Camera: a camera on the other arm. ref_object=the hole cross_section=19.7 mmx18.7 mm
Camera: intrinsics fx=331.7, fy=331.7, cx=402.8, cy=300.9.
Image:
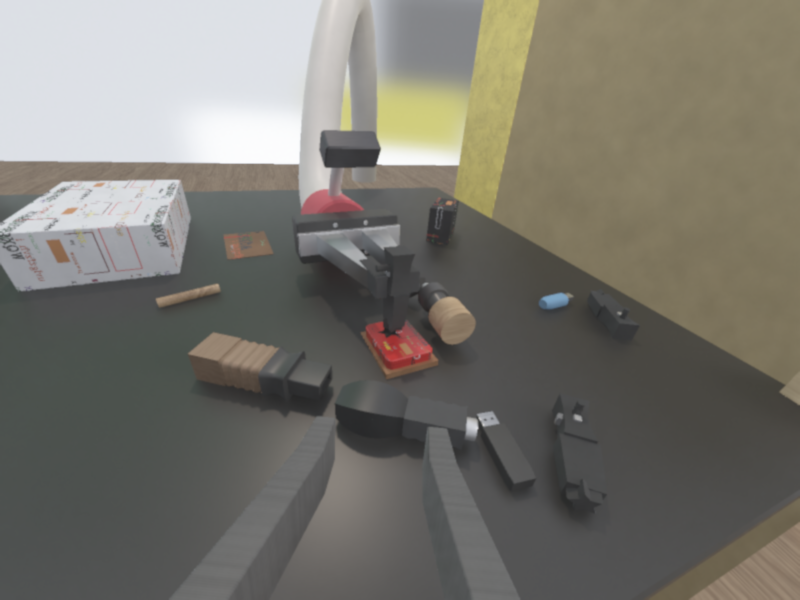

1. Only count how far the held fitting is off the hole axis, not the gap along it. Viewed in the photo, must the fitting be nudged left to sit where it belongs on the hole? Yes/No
Yes

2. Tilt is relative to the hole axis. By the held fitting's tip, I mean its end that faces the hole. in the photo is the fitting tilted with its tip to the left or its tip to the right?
left
